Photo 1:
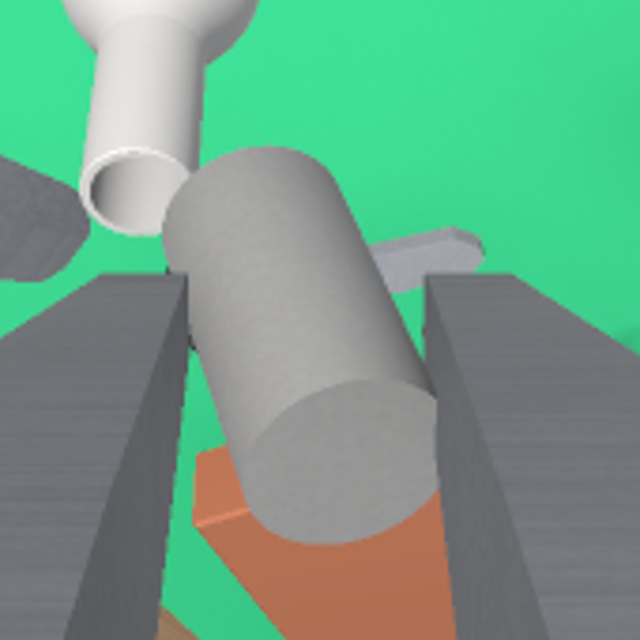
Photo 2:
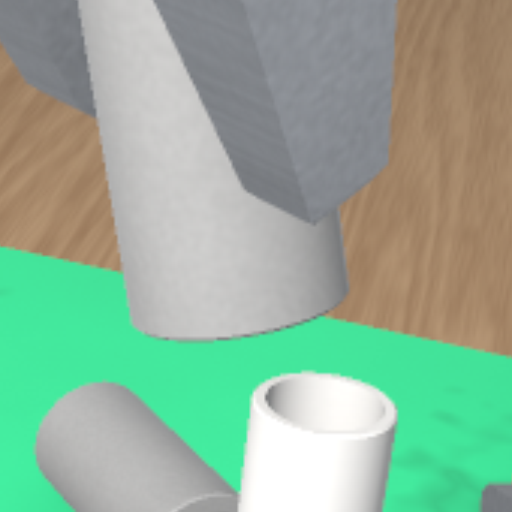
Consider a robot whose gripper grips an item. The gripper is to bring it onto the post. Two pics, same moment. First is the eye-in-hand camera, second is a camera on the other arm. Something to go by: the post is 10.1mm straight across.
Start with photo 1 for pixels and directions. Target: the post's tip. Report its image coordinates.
[138, 194]
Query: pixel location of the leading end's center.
[252, 222]
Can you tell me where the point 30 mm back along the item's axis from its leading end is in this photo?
[349, 461]
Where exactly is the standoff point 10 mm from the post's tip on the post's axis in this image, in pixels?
[129, 275]
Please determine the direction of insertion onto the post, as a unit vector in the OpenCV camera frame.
[0.00, -0.67, 0.74]
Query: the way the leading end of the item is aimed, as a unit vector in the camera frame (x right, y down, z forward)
[-0.25, -0.57, 0.78]
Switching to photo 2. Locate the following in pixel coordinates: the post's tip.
[325, 403]
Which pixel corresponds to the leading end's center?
[239, 307]
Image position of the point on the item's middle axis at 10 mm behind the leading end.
[219, 173]
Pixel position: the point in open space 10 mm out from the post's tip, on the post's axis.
[343, 270]
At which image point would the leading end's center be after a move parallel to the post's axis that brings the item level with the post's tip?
[234, 348]
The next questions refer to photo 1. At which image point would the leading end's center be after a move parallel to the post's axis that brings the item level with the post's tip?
[253, 196]
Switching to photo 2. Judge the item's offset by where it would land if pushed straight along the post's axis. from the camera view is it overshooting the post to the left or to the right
to the left
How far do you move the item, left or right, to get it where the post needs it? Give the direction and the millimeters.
7 mm right
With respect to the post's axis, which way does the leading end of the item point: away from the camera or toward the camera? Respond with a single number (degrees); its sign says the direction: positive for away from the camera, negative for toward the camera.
-6
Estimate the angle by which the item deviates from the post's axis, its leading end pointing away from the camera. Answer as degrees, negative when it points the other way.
-6
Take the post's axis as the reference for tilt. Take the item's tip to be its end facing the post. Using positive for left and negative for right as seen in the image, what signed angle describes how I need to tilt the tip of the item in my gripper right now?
15°
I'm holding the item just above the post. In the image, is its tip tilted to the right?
Yes
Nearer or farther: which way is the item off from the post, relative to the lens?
Farther
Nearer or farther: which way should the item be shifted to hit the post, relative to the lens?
Nearer
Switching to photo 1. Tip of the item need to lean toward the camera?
Yes
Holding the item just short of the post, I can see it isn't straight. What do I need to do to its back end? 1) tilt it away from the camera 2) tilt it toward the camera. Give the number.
1
